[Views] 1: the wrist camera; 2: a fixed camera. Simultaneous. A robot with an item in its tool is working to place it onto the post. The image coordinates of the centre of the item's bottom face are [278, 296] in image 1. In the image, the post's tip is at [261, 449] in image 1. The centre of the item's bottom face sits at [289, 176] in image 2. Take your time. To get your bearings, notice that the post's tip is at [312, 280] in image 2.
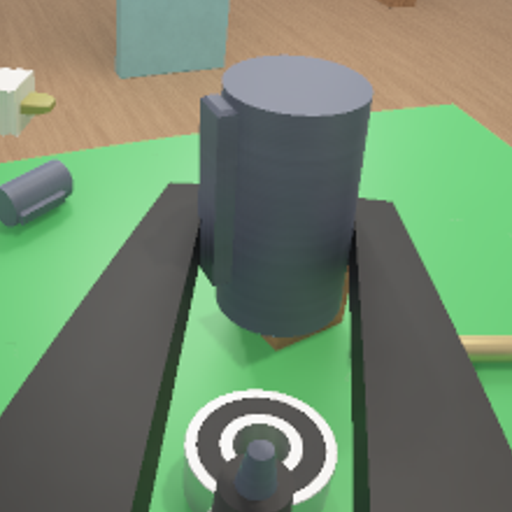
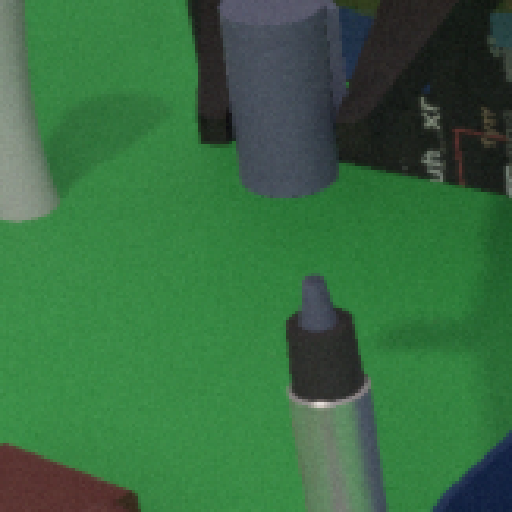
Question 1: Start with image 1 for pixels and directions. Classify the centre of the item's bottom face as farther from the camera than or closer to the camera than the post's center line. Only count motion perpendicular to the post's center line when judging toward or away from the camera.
Farther
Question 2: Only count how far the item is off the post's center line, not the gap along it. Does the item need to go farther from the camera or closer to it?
Closer to the camera, by 7 mm.
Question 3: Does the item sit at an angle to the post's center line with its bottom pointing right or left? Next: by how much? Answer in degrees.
2° right
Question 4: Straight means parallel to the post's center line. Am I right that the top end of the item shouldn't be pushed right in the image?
No
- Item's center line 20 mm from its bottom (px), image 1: [290, 169]
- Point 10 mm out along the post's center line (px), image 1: [268, 406]
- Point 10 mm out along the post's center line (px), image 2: [305, 230]
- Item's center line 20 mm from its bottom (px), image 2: [277, 69]
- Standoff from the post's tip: 24 mm
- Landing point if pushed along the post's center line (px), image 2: [308, 299]
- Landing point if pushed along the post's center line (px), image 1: [260, 413]
